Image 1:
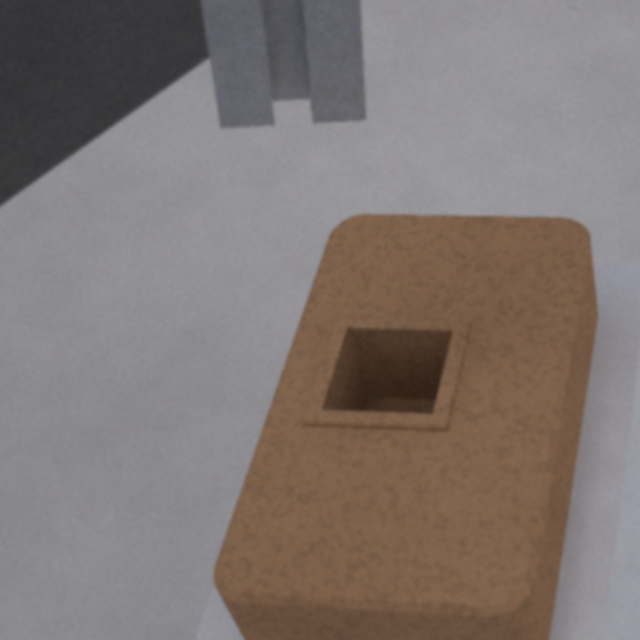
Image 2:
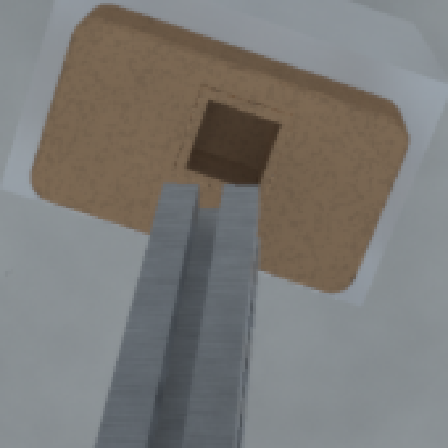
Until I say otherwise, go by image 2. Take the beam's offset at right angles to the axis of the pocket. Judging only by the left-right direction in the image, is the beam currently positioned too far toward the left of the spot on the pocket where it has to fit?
Yes
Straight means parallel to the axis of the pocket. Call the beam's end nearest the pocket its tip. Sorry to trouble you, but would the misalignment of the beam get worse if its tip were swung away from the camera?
No
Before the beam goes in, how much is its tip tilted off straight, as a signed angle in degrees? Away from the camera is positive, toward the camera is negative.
-10°
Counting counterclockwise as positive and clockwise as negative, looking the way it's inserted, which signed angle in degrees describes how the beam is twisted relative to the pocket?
19°
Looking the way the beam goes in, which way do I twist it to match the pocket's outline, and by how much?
Clockwise, 19°
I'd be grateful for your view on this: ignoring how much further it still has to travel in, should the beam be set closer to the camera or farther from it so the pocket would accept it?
farther
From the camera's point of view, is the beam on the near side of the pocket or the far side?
The near side.
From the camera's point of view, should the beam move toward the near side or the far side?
Toward the far side.
